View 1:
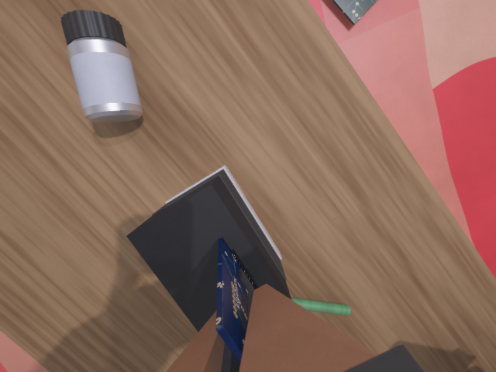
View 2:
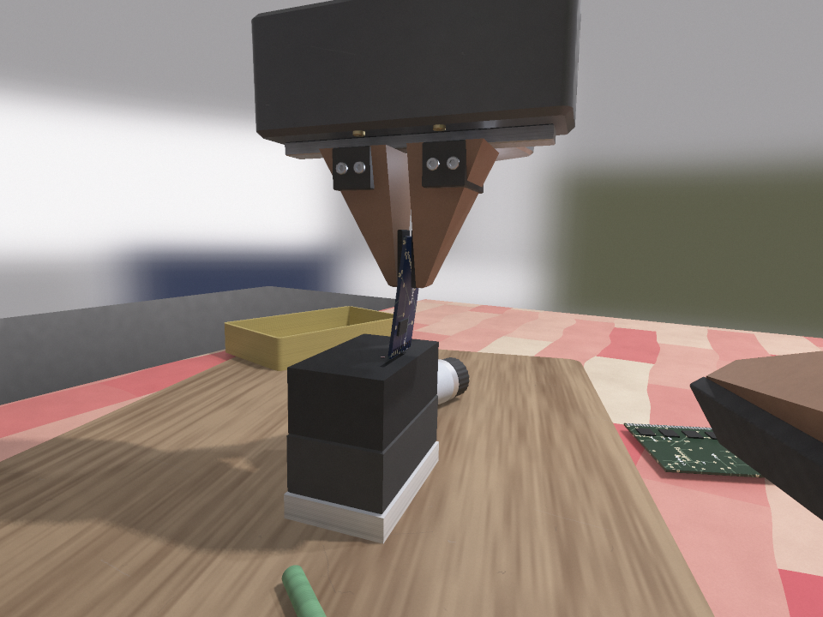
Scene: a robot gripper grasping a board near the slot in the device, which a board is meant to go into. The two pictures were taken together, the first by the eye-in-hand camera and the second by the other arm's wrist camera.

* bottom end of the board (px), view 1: [235, 260]
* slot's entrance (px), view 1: [246, 274]
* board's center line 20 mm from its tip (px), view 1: [239, 285]
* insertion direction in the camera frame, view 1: [-0.02, -0.18, 0.98]
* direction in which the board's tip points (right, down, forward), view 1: [-0.12, -0.12, 0.99]
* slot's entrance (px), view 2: [392, 358]
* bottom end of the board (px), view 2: [399, 352]
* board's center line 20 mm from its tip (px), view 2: [405, 310]
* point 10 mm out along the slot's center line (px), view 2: [392, 337]
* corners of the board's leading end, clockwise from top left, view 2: [387, 358], [407, 346], [410, 346], [390, 359]
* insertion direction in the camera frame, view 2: [-0.03, 0.99, 0.16]
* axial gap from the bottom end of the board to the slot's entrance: 1.0 mm
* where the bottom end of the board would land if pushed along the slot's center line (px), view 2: [399, 354]
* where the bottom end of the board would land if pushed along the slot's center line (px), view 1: [235, 259]
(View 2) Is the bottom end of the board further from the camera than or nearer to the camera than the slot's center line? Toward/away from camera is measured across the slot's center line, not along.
further
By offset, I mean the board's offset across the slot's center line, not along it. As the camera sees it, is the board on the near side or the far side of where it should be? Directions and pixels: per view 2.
the far side
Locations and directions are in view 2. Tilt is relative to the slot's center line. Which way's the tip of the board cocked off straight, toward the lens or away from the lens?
Away
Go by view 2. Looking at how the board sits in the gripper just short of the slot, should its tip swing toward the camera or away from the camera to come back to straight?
Its tip should swing 2° toward the camera.
